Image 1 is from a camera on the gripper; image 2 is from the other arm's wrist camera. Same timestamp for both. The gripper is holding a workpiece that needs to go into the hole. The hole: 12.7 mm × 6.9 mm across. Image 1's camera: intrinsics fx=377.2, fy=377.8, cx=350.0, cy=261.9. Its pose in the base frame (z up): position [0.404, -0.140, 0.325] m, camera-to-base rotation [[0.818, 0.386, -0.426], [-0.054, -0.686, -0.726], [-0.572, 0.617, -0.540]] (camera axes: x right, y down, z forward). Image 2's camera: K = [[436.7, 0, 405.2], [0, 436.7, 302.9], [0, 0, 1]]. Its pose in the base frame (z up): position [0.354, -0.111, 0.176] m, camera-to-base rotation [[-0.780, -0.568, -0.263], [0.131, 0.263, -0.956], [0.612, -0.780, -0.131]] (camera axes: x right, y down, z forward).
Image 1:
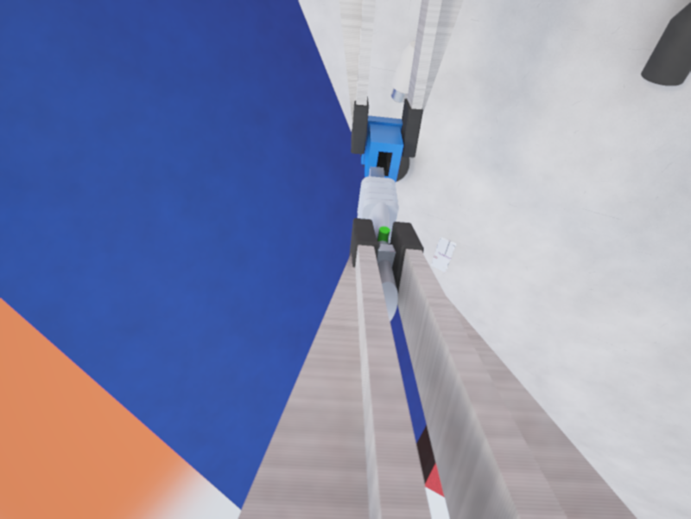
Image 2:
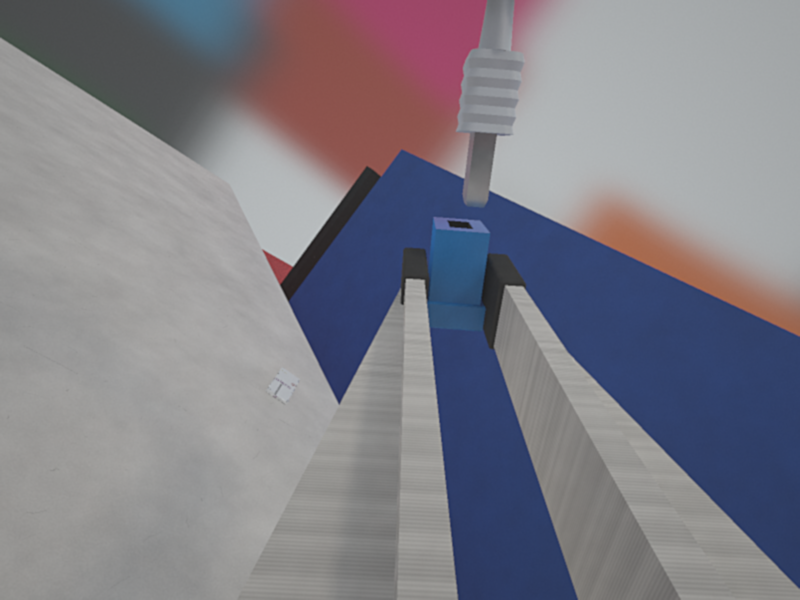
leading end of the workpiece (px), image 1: (374, 176)
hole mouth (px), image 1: (383, 164)
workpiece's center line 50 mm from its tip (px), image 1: (378, 240)
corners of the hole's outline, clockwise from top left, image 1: (378, 151), (392, 152), (388, 176), (374, 175)
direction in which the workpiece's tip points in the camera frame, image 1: [0.02, -0.66, 0.75]
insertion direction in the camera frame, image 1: [0.01, -0.66, 0.75]
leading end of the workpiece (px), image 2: (473, 204)
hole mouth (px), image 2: (459, 224)
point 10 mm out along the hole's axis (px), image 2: (463, 190)
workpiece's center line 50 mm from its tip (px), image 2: (498, 15)
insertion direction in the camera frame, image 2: [-0.08, 0.94, 0.34]
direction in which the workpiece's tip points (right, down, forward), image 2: [-0.08, 0.94, 0.34]
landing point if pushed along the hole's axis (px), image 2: (471, 223)
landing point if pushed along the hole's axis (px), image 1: (374, 170)

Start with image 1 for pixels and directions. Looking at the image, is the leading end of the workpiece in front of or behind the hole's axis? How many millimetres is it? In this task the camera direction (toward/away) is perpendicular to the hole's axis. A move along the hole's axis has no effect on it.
behind, 2.9 mm

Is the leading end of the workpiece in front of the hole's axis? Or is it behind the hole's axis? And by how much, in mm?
behind, 2.9 mm

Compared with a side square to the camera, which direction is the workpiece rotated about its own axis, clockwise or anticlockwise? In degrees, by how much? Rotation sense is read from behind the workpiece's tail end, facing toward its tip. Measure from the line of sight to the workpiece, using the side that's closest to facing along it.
clockwise, 11°

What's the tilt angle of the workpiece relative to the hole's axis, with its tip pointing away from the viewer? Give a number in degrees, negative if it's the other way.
0

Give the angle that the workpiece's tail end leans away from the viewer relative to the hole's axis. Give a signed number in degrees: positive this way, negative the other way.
0

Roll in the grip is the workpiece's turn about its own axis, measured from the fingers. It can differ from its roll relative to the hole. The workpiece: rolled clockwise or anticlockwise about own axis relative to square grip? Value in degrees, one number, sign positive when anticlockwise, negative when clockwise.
0

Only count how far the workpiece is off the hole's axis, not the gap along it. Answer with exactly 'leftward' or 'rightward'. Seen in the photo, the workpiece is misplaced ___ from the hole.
leftward

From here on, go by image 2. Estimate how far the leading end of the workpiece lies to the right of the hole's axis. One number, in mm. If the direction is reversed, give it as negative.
3.4

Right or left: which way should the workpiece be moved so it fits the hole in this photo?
left
